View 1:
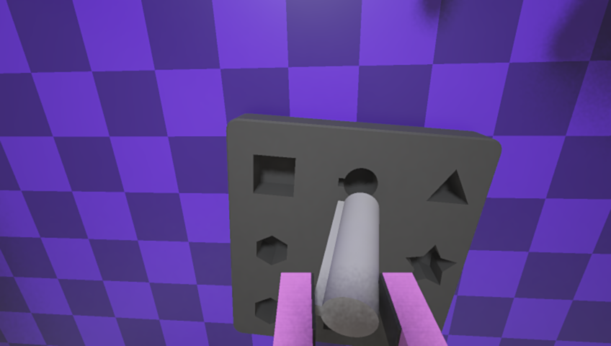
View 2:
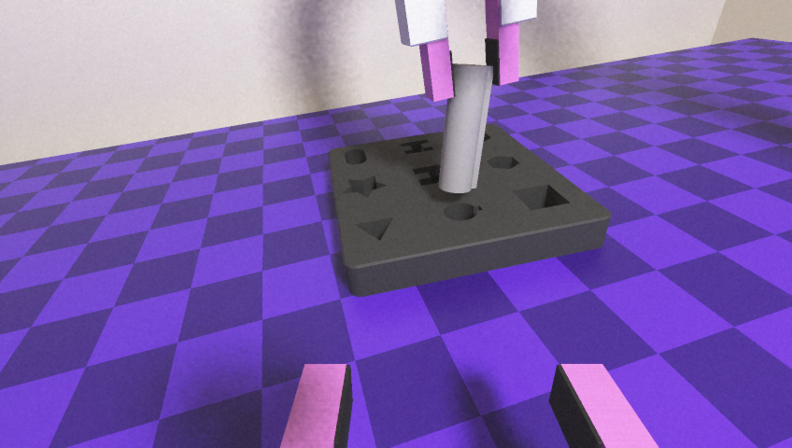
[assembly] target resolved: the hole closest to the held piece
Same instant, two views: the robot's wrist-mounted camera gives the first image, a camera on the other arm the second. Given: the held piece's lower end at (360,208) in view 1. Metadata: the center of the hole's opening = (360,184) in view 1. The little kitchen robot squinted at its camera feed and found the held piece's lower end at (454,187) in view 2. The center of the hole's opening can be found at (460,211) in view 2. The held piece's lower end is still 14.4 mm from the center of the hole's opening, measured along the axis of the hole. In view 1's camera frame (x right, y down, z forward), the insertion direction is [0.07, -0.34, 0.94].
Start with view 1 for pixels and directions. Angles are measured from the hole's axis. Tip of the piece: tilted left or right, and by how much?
Right by 11°
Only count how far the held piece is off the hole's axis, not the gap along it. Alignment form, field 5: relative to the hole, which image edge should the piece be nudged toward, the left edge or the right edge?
Right edge
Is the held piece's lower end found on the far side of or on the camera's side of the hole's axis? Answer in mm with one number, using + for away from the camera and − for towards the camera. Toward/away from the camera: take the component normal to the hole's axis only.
11.8
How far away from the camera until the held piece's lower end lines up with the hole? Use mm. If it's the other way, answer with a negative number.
-11.8
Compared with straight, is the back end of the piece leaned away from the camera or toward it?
Away from the camera
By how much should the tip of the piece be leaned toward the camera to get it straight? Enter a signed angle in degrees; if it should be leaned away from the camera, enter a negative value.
-3°
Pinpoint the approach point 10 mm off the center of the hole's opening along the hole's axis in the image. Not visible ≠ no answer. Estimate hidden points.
(362,189)
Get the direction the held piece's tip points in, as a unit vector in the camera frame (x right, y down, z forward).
[0.24, -0.43, 0.87]
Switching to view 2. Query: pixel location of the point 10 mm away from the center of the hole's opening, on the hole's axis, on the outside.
(460,200)
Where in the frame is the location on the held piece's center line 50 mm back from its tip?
(462,121)
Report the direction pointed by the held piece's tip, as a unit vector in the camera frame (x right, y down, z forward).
[-0.05, 0.90, 0.43]
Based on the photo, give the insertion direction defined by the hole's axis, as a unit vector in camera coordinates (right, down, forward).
[0.08, 0.83, 0.56]
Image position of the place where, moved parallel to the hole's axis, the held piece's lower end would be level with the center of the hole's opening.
(454,203)
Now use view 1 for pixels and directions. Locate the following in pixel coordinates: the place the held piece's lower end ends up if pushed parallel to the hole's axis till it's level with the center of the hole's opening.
(358,199)
